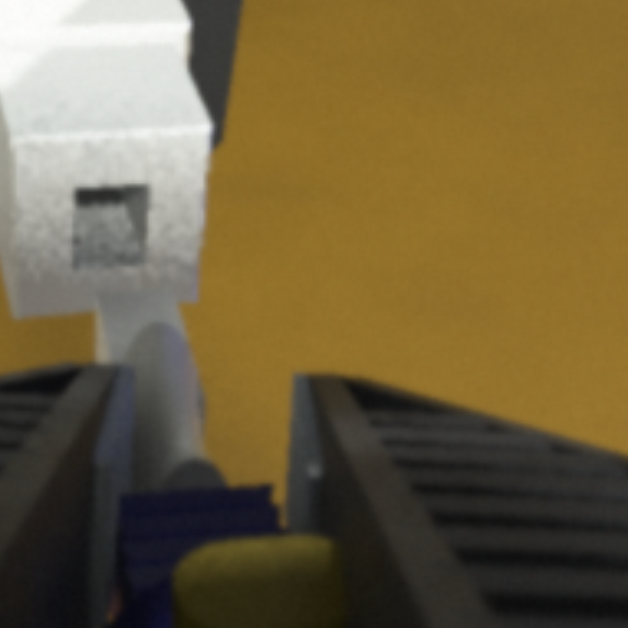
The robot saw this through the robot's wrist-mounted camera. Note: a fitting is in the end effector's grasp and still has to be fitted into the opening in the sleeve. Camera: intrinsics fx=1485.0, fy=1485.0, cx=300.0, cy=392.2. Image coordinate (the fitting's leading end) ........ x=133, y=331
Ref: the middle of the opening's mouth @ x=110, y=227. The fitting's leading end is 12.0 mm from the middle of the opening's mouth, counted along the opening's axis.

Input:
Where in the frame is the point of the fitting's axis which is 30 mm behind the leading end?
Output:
x=194, y=585
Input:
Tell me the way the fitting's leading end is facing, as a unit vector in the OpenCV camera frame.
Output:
[-0.21, -0.54, 0.81]
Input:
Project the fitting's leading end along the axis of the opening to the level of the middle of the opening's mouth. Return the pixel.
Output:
x=103, y=239
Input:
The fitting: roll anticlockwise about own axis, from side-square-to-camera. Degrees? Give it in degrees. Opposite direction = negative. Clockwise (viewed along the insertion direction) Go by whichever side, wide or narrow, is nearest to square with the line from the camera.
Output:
-12
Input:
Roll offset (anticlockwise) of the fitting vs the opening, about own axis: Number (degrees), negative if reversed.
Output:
0
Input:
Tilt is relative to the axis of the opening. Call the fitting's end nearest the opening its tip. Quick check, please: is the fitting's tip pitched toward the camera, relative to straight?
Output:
No
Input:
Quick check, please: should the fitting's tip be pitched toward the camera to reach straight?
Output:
Yes
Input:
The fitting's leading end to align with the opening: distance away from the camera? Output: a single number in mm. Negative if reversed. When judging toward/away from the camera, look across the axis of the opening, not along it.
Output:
-1.0
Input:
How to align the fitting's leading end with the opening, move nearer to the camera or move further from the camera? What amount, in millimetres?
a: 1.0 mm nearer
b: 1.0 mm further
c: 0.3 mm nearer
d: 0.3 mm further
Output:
a
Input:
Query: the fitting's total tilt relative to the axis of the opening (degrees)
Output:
10 deg
